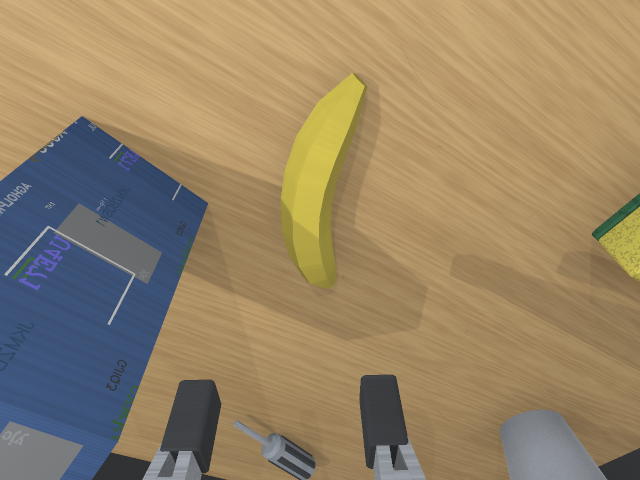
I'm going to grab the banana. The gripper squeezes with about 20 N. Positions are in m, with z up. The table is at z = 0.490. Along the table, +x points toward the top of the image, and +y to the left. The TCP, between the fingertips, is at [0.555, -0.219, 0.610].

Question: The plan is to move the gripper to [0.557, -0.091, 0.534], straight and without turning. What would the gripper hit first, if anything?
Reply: The carton
